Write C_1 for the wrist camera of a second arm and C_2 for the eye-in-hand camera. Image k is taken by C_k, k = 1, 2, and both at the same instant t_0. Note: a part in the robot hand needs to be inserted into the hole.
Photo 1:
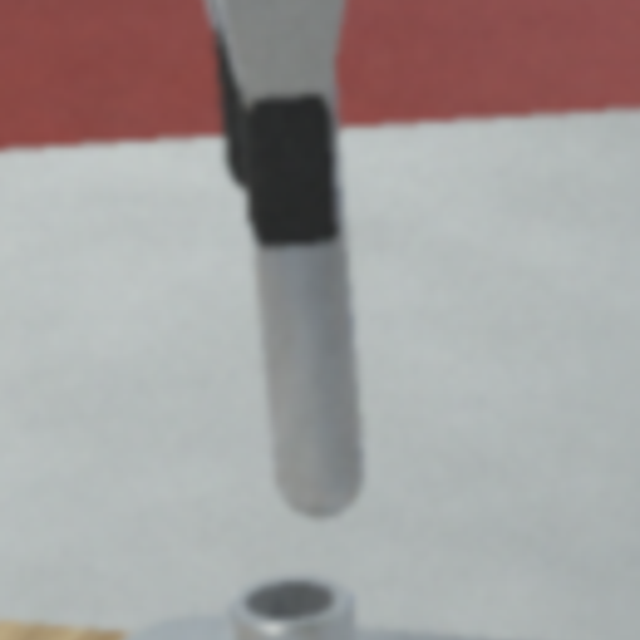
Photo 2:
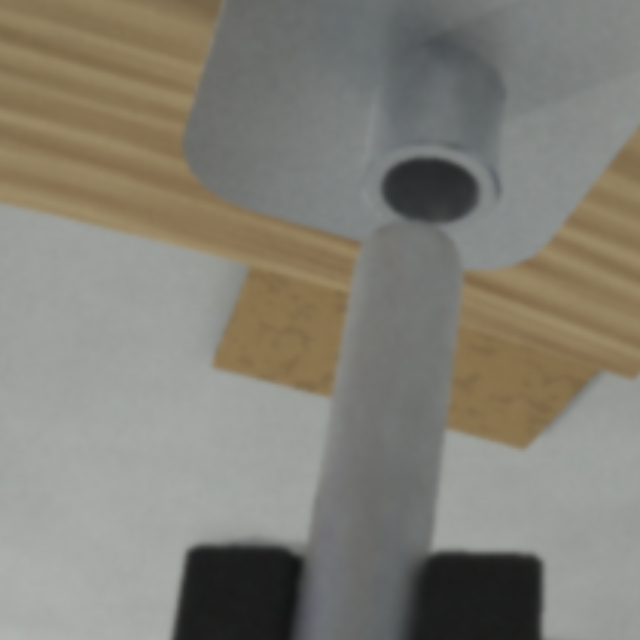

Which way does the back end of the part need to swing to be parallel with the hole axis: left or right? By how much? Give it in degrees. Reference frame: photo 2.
Right, 2 degrees
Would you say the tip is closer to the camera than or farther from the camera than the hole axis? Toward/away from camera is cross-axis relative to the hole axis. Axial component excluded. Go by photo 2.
Closer
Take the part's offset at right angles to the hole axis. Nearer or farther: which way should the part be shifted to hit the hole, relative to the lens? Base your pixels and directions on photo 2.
Farther
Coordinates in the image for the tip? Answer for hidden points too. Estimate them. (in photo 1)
(322, 514)
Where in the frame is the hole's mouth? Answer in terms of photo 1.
(290, 600)
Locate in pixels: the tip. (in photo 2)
(414, 232)
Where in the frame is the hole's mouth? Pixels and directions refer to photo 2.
(430, 191)
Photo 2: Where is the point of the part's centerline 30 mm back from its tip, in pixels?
(366, 567)
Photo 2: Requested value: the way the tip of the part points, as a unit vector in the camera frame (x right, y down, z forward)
[0.13, -0.92, 0.37]
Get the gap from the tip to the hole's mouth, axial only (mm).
8.3 mm
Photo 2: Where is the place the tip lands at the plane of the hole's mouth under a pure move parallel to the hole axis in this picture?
(422, 161)
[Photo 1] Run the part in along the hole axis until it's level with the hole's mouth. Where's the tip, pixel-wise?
(329, 594)
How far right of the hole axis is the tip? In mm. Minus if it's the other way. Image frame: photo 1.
+3.7
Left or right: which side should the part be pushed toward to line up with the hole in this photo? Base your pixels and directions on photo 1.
left
